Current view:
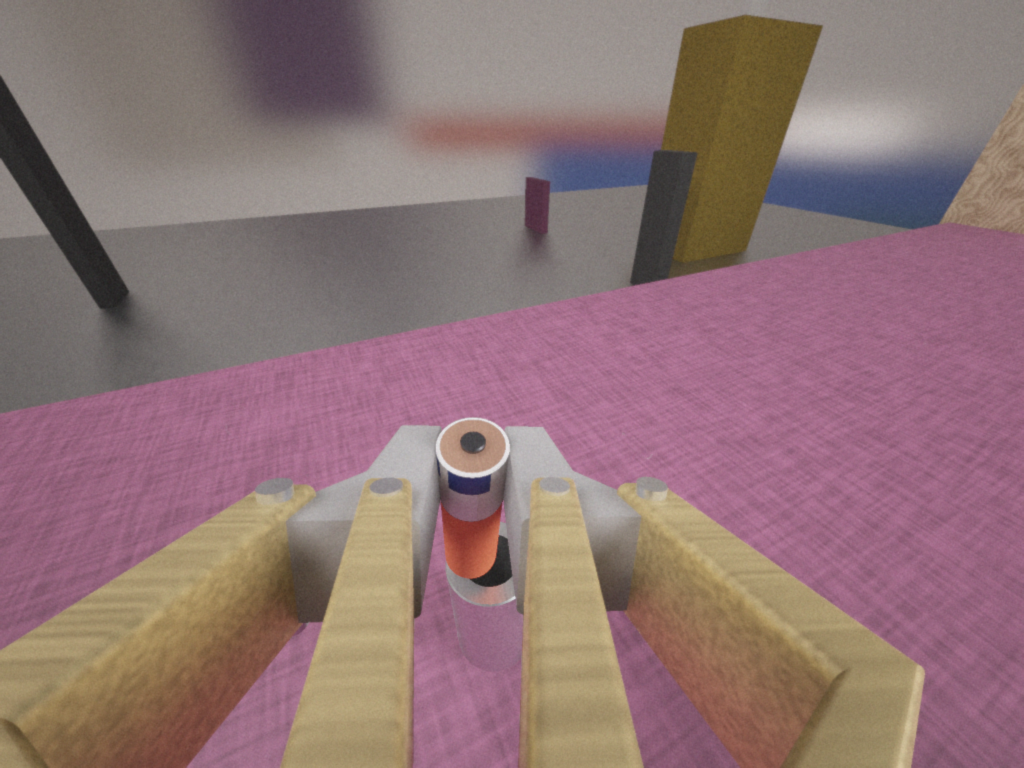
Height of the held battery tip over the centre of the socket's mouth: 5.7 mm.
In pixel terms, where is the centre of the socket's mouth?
[490, 558]
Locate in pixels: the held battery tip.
[470, 552]
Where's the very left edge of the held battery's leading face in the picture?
[445, 555]
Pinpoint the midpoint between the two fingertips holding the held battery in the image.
[472, 460]
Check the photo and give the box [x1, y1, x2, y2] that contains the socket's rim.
[462, 534, 518, 586]
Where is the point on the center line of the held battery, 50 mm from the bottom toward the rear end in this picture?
[473, 444]
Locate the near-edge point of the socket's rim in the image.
[493, 586]
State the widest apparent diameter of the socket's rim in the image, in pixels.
57 px
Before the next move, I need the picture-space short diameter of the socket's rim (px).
52 px
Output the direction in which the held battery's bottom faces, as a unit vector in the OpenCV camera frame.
[-0.08, 0.72, 0.69]
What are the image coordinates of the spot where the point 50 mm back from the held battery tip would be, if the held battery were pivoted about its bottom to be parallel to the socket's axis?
[456, 416]
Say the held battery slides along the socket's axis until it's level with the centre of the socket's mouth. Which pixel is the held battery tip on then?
[472, 563]
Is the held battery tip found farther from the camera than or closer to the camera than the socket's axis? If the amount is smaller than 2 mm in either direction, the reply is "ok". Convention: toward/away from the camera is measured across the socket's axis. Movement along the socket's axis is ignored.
ok
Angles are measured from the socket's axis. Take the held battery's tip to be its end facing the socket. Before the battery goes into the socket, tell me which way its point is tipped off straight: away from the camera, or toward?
Away
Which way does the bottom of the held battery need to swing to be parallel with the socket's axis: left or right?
Right
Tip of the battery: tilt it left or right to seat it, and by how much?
Right by 3.5°
